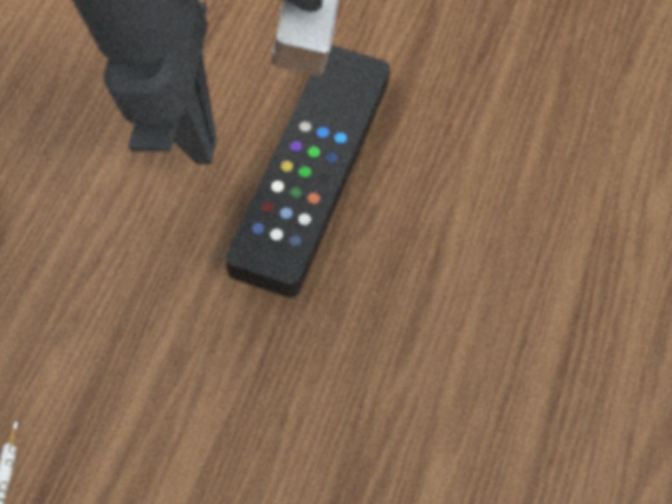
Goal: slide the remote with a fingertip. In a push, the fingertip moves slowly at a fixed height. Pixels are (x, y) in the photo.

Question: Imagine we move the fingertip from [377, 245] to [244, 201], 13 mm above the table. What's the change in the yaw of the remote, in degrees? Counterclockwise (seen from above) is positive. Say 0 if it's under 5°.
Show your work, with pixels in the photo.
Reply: In the photo, it goes mostly left.
The center of mass is at [311, 165].
The push's line passes below the center of mass.
Pushing left, below the center of mass, turns it clockwise.
Answer: -34
